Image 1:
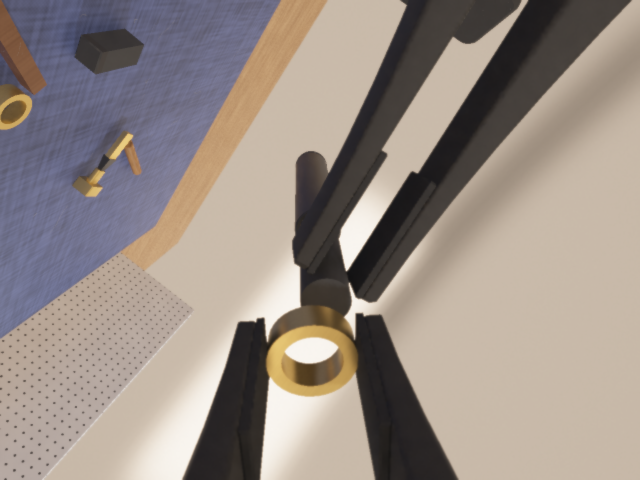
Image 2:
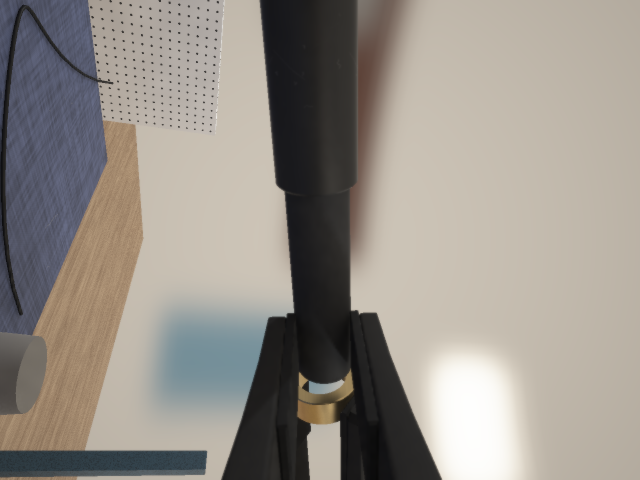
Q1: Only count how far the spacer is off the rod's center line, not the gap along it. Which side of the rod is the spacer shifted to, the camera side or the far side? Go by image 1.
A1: The far side, 4.9 mm.

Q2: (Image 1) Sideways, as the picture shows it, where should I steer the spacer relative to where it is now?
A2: Further right

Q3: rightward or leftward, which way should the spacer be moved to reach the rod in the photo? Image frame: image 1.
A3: rightward

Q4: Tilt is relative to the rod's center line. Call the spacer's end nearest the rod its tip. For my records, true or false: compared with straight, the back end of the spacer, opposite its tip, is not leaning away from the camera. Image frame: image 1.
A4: False

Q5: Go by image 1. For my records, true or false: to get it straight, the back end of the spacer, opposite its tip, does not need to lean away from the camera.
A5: True

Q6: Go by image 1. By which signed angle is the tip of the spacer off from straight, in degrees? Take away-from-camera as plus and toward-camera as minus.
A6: -4°
